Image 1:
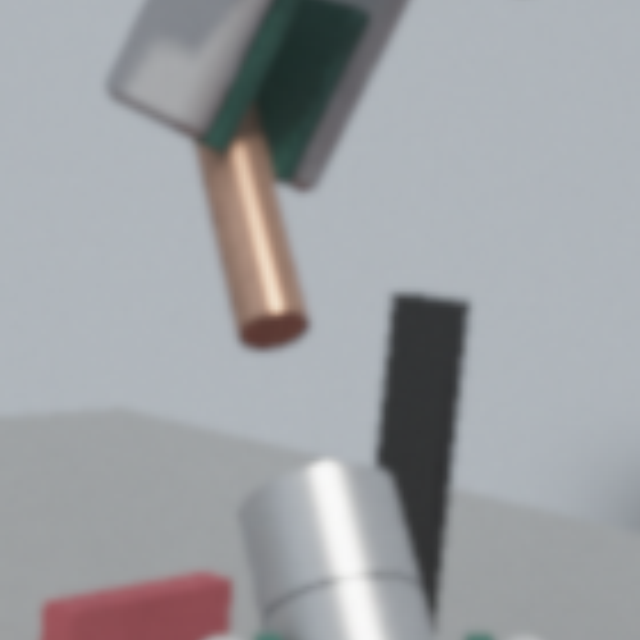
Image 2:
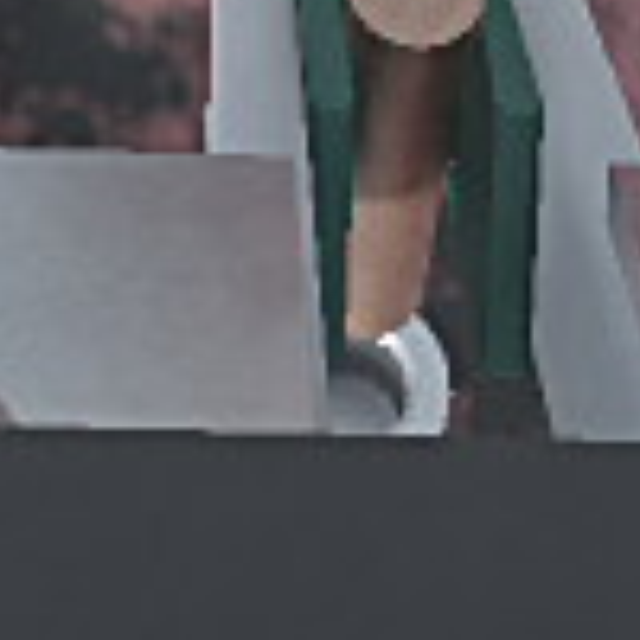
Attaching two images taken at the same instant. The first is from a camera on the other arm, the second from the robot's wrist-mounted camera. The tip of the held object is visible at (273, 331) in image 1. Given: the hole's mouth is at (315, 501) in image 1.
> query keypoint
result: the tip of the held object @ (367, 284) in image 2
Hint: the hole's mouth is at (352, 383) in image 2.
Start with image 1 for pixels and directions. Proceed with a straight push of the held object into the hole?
Yes. It's lined up and straight, so slide it straight in.
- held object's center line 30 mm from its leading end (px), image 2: (407, 39)
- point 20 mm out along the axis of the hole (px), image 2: (374, 255)
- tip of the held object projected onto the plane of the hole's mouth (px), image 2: (350, 383)
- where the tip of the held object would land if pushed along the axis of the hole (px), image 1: (314, 501)
